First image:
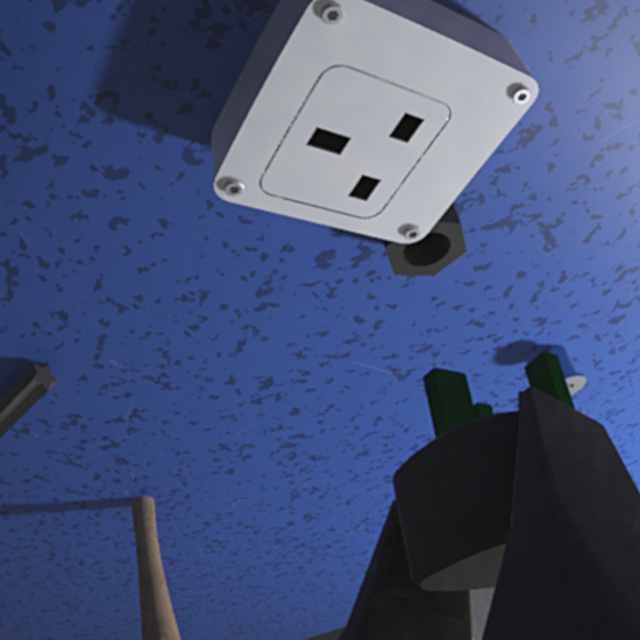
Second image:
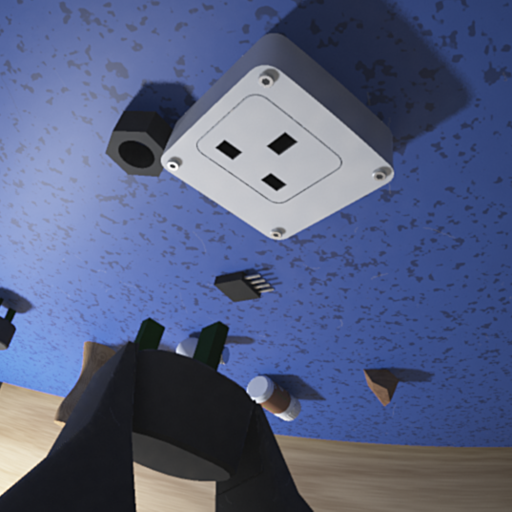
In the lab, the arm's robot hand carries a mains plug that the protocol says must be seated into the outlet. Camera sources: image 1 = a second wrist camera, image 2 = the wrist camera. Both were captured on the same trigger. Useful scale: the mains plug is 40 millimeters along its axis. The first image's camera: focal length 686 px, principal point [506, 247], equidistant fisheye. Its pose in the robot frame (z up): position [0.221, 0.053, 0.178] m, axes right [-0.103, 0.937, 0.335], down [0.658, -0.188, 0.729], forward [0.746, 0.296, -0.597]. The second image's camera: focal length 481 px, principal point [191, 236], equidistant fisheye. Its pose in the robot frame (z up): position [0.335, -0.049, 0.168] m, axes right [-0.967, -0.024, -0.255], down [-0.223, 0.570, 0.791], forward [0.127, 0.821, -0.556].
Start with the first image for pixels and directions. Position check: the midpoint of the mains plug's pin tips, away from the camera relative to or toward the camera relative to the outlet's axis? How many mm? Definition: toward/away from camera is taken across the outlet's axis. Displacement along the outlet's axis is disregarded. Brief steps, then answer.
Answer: The first image: leading end at [472, 378], outlet at [354, 149]
The second image: leading end at [200, 333], outlet at [268, 154]
Let g be the gap along the axis, d the offset away from the first image's camera, and s the offset to the right in the first image
s ≈ 9.1 mm
In the first image it looks 51.5 mm out along the axis: 0.66 g + 0.75 d - 0.03 s = 51.5
In the second image it looks -7.4 mm across the axis (right is positive): -0.98 d + 0.21 s = -7.4
Solving: g = 67.6 mm, d = 9.5 mm
So: away, 9.5 mm
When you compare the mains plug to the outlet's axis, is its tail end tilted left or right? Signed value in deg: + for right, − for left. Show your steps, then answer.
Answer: Leading end at [472, 378]
30 mm back along its center line: [507, 514]
If it were straight, that would be at [522, 509]
The difference has a component of 15.9 px left
At about 5.33 px/mm, that's 15.9 / 5.33 = 3.0 mm
Its tail end leans asin(3.0 / 30) = 6° that way, so its leading end points right
So: -6
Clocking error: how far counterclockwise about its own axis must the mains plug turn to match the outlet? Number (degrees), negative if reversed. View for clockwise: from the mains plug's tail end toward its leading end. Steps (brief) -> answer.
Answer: Across its leading end, its midline runs from [427, 370] to [513, 386]
Matched to the outlet, that would run from [426, 371] to [514, 385]
So it's rolled about 2° clockwise
So: 2
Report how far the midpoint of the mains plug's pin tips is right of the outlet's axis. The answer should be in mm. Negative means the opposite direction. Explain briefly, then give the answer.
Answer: Leading end at [472, 378], outlet at [354, 149]
Gap along the axis ≈ 67.8 mm
Pushed straight in, it lands at [395, 163]
Its miss has a component of 34.8 px right
Scale that way ≈ 3.81 px/mm
Offset = 34.8 / 3.81 = 9.1 mm
So: 9.1
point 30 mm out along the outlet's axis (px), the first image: [378, 232]
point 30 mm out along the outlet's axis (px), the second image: [253, 218]
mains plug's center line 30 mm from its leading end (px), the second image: [170, 424]
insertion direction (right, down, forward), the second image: [0.26, -0.79, 0.56]
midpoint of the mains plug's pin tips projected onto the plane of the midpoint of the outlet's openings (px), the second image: [244, 170]
